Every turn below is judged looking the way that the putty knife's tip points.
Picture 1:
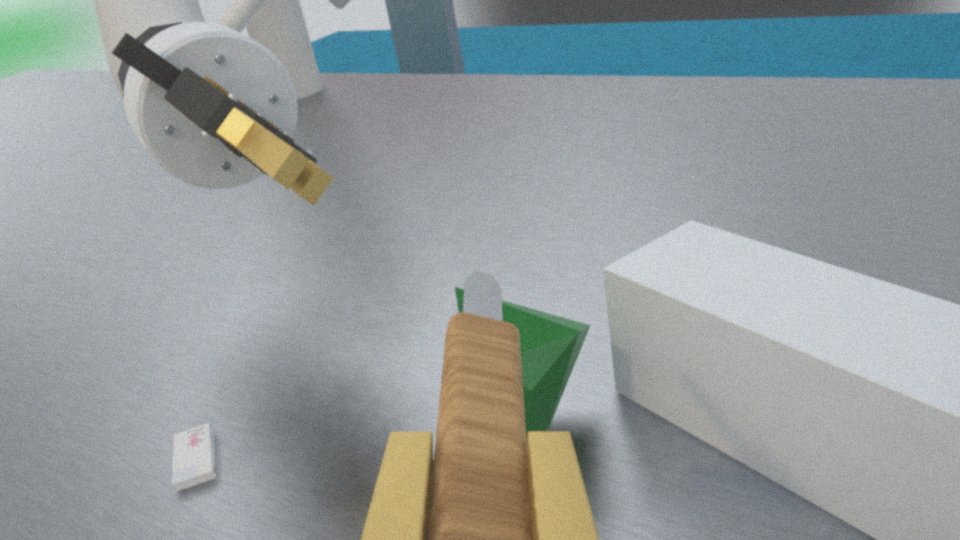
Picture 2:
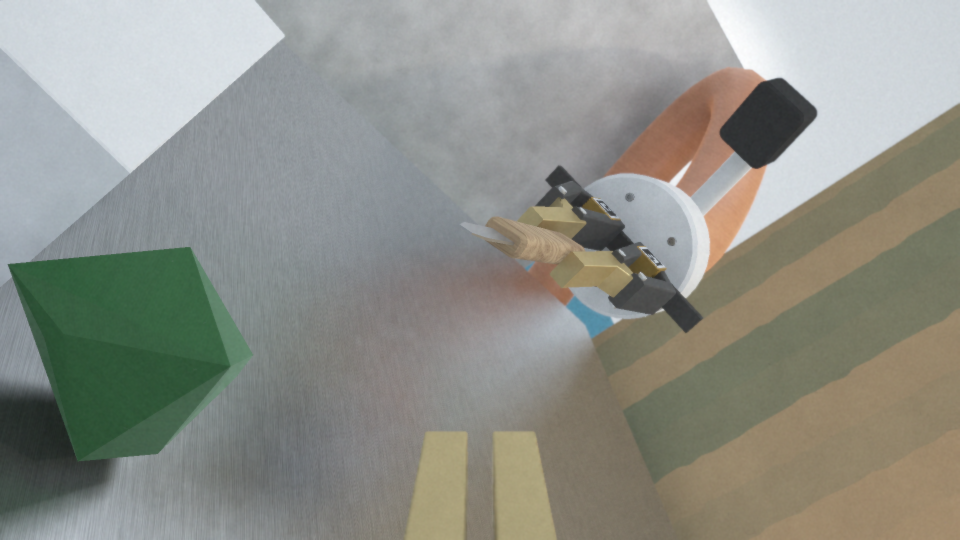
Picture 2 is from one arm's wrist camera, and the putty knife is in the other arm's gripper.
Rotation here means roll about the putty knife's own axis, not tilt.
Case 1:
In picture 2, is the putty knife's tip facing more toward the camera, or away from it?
Toward
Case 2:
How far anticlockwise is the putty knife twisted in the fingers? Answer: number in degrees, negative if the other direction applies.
-14.6
